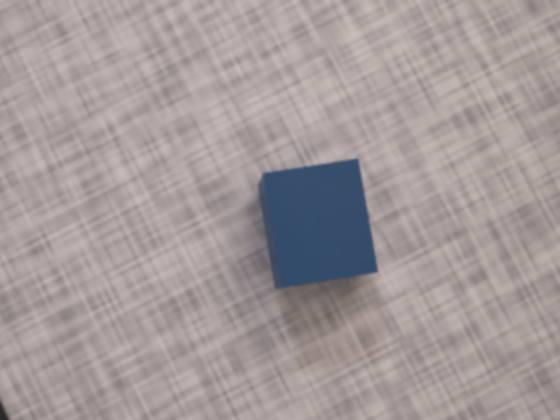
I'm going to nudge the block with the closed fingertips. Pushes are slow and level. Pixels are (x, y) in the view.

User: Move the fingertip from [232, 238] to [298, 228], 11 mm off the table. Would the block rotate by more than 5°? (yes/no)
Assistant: no

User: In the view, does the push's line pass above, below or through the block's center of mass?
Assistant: Through it

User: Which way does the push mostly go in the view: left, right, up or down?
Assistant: right
